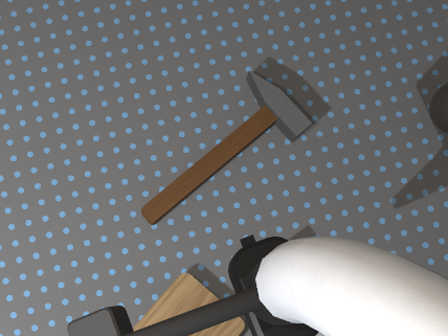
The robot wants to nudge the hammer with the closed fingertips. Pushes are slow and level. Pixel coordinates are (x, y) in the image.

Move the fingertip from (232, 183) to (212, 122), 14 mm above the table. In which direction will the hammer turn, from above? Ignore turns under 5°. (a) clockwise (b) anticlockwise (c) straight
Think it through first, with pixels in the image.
In the image, it goes mostly up.
The center of mass is at (271, 116).
The push's line passes left of the center of mass.
Pushing up, left of the center of mass, turns it clockwise.
Answer: a
